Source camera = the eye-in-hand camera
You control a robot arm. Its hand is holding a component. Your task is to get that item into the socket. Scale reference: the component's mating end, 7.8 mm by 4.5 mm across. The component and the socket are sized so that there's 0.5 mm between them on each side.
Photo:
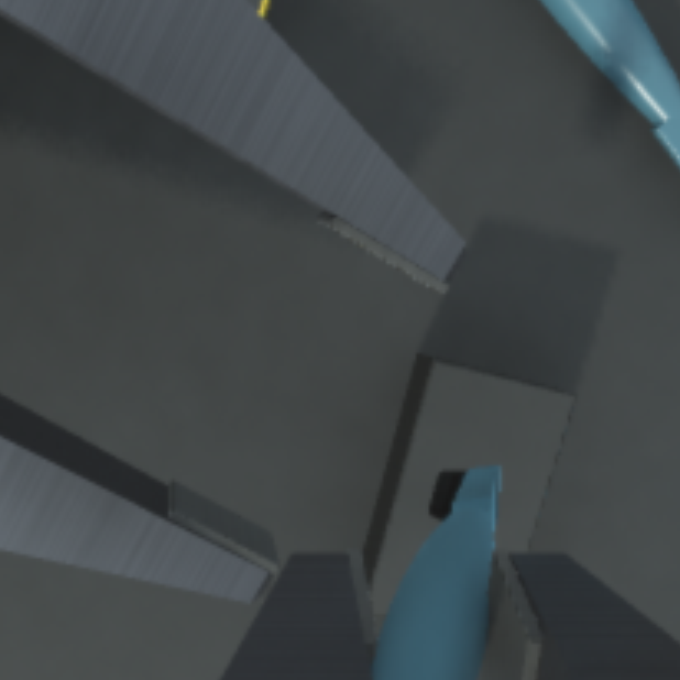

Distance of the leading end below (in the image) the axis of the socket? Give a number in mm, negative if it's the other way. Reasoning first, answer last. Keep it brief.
Leading end at (482, 492), socket at (450, 496)
Gap along the axis ≈ 24.3 mm
Pushed straight in, it lands at (451, 466)
Its miss has a component of 29.7 px toward the top of the picture
Scale that way ≈ 6.44 px/mm
Offset = 29.7 / 6.44 = 4.6 mm
Answer: -4.6
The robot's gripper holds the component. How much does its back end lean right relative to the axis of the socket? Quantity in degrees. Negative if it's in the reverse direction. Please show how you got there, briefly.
Leading end at (482, 492)
50 mm back along its center line: (443, 610)
If it were straight, that would be at (587, 581)
The difference has a component of 137.3 px left
At about 10.63 px/mm, that's 137.3 / 10.63 = 12.9 mm
Its back end leans asin(12.9 / 50) = 15° that way, so its leading end points right
Answer: -15
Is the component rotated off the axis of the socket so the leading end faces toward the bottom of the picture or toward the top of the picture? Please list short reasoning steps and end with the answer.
Leading end at (482, 492)
50 mm back along its center line: (443, 610)
If it were straight, that would be at (587, 581)
The difference has a component of 34.2 px toward the bottom of the picture
At about 10.33 px/mm, that's 34.2 / 10.33 = 3.3 mm
Its back end leans asin(3.3 / 50) = 4° that way, so its leading end points toward the top of the picture
Answer: up
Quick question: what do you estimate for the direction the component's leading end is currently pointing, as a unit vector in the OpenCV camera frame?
[0.25, -0.33, 0.91]
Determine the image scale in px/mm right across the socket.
6.4
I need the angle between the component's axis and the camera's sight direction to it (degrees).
13°
